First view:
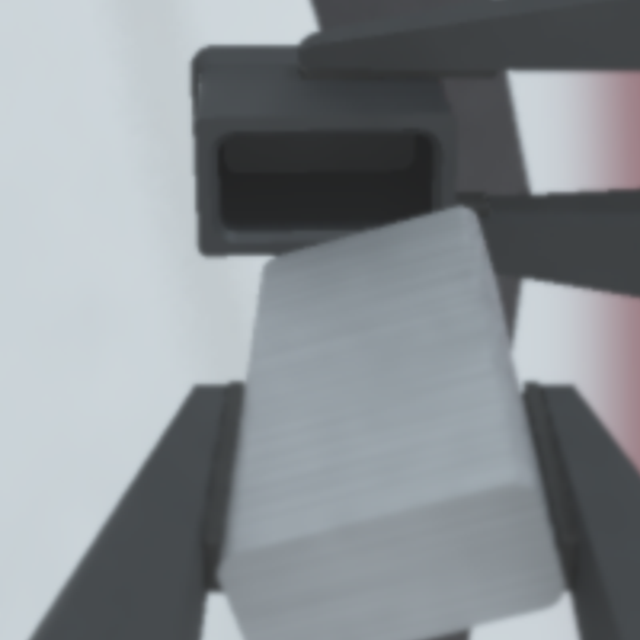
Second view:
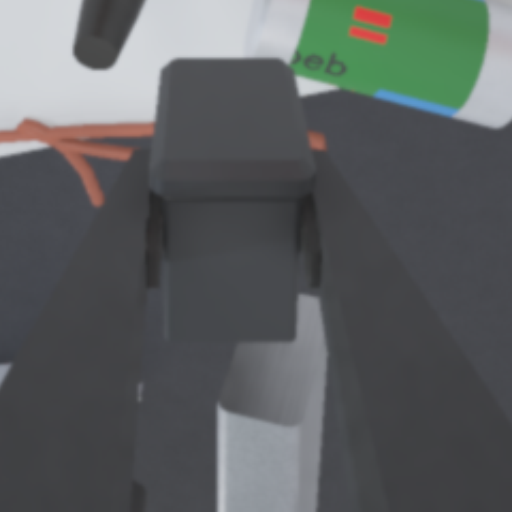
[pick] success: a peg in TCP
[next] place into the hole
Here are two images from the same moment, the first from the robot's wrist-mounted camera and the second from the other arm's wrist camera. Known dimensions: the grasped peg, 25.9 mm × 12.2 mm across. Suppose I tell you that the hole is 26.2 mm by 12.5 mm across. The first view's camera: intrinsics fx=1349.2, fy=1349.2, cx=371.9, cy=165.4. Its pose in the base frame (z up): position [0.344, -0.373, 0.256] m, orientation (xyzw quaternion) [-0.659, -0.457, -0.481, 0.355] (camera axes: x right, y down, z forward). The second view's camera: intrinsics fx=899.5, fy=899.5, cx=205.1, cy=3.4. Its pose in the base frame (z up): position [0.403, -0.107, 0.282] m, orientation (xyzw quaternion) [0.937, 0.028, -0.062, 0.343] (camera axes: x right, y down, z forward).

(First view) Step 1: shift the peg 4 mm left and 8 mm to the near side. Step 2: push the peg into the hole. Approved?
Not yet. Tilt the peg's rear end 3° right, pivoting on its leading end. Turn it 17° clockwise, as seen from its rear end. Then make that move, and guide it straight in.

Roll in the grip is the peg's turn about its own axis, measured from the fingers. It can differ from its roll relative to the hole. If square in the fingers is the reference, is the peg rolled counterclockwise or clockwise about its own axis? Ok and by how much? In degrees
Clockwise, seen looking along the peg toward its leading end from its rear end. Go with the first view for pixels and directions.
Counterclockwise, 17°
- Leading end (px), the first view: [379, 278]
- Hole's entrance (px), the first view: [326, 186]
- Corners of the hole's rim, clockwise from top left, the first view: [216, 139], [435, 136], [432, 231], [220, 236]
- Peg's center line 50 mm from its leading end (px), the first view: [390, 544]
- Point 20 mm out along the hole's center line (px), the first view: [334, 254]
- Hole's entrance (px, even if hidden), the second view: [227, 269]
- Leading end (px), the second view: [277, 351]
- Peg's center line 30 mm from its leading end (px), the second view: [272, 488]
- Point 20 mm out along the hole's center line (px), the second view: [226, 372]
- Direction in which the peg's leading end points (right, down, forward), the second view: [0.00, -0.91, -0.41]
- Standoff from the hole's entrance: 11 mm
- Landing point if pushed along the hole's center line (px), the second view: [279, 293]
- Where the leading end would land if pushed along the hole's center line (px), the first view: [372, 241]

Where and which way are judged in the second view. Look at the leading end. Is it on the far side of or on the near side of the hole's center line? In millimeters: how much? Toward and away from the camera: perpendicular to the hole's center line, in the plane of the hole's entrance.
Near side, 5 mm
